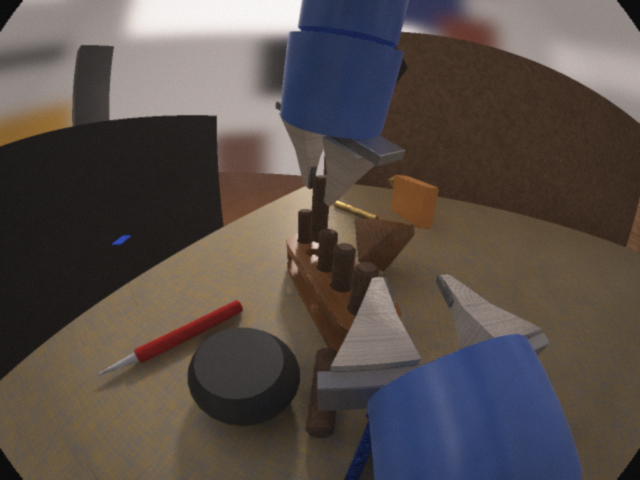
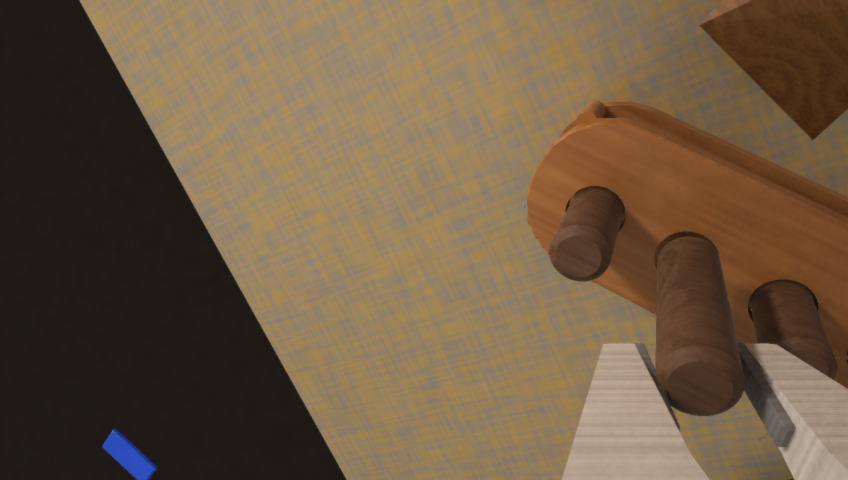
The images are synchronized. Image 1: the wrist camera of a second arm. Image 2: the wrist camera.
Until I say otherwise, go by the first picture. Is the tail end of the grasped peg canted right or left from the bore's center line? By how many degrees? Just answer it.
right, 1°

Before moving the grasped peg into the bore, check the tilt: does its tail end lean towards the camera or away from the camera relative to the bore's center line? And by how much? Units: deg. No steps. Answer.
towards, 1°

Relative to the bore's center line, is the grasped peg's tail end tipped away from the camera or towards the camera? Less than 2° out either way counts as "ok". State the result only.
ok

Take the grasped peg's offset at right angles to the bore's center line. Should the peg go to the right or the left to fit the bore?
It should go to the left.

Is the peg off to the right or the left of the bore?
It's off to the right.

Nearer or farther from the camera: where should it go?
nearer

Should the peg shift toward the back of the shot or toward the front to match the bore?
Toward the front
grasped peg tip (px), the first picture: (318, 240)
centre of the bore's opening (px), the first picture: (314, 252)
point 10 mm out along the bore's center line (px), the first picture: (315, 240)
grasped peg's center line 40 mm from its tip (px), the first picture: (321, 187)
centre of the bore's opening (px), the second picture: (686, 259)
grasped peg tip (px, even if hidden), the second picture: (687, 260)
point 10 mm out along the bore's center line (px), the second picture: (686, 277)
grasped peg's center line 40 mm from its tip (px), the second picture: (697, 359)
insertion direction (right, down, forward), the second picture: [0.36, -0.36, 0.86]
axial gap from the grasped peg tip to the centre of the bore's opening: 0.89 cm
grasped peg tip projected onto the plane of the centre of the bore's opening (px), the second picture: (687, 245)
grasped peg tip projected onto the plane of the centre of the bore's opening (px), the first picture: (318, 251)
